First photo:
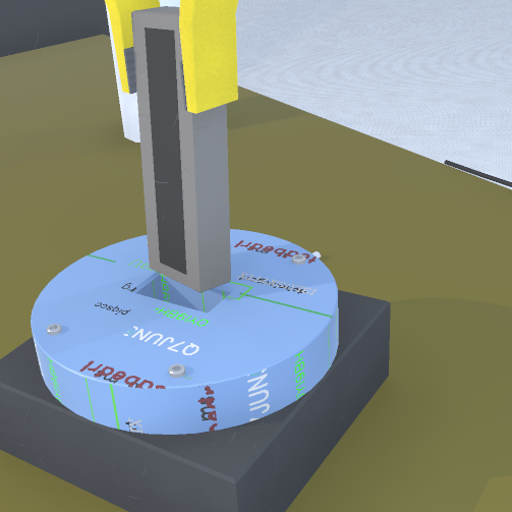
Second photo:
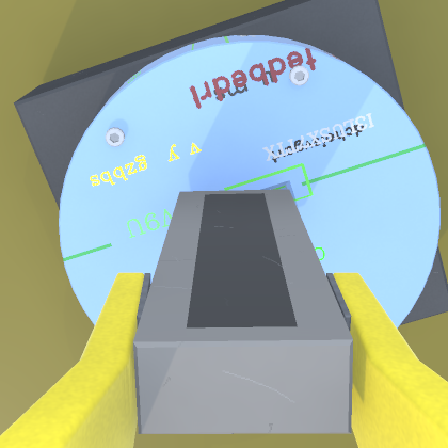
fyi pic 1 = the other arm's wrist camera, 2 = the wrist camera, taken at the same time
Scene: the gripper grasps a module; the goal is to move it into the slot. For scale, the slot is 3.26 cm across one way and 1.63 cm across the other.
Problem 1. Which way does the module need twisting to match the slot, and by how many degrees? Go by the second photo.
Counterclockwise, 17°
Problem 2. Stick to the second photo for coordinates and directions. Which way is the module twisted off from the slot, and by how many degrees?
Clockwise, 17°
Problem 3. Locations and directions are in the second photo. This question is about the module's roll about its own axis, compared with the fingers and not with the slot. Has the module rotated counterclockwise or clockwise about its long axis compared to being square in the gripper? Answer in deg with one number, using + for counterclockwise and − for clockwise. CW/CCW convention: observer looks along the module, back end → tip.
2
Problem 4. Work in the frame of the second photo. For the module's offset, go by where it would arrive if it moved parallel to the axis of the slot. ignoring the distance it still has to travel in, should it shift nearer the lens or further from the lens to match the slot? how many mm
further from the lens, 6 mm
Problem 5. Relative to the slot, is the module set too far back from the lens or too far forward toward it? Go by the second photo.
Too far forward toward the lens, 6 mm.
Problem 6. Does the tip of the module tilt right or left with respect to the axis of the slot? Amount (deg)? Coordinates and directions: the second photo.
Right, 1°
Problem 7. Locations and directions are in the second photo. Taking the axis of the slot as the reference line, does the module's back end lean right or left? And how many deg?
Left, 1°
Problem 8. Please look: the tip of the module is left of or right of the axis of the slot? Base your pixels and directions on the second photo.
Left
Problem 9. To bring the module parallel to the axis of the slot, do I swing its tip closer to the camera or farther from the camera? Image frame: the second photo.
Closer
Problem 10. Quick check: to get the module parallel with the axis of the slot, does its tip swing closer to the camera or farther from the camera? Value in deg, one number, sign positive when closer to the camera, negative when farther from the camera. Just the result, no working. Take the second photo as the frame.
6
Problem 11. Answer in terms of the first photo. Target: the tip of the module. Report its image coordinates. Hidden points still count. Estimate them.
(189, 275)
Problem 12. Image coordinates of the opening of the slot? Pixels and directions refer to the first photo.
(182, 290)
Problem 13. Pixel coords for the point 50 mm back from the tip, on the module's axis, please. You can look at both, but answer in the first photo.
(182, 144)
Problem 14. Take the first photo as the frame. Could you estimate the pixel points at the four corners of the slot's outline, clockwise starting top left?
(134, 290), (159, 271), (231, 289), (206, 310)
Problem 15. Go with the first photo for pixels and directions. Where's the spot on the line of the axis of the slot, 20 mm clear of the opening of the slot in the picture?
(176, 242)
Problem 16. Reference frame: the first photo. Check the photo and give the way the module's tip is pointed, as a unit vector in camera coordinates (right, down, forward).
[0.07, 0.91, 0.40]
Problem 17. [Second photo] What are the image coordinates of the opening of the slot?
(241, 227)
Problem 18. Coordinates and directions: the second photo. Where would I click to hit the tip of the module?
(234, 214)
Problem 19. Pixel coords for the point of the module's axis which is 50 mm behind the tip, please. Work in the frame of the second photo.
(237, 277)
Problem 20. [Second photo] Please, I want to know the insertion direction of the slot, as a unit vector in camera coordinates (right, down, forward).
[0.00, -0.30, 0.95]
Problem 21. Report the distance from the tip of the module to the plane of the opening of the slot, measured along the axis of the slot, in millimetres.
3 mm
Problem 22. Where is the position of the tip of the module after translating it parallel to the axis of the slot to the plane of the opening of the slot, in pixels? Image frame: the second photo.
(234, 210)
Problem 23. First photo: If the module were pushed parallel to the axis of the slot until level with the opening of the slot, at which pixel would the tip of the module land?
(190, 283)
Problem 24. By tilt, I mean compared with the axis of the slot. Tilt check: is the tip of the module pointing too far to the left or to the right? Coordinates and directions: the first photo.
left
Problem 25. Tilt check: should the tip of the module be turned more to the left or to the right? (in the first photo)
right
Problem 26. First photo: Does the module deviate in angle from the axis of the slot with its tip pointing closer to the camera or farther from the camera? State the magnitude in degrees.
Closer, 5°
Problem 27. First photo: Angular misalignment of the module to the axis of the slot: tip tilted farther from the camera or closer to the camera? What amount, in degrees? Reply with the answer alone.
Closer, 5°
